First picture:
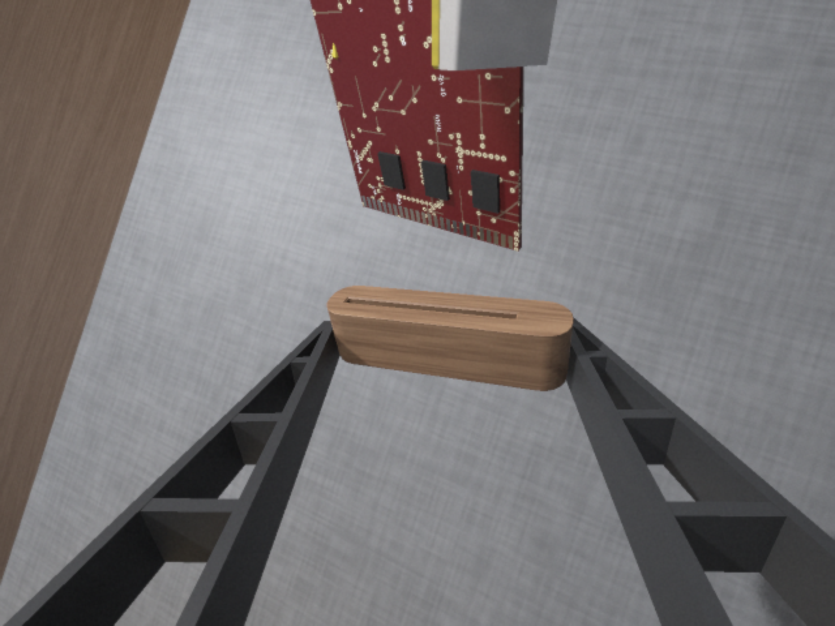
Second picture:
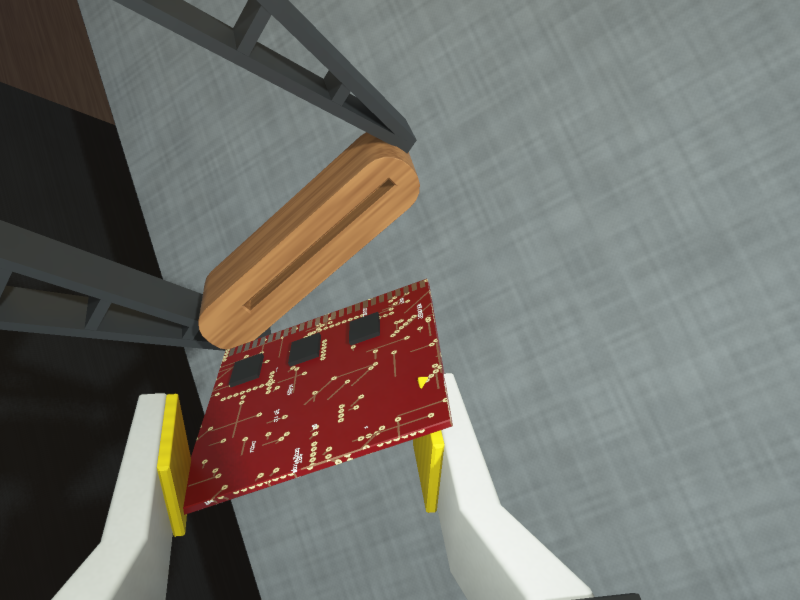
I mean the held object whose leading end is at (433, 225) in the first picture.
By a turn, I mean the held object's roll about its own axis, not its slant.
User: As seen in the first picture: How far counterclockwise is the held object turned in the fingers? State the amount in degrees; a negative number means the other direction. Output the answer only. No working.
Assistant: +21

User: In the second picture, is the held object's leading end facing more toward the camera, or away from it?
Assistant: away

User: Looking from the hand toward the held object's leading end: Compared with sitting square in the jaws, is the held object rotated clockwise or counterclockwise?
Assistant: counterclockwise

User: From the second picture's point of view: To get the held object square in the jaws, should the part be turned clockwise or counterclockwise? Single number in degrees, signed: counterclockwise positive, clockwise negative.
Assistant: -21
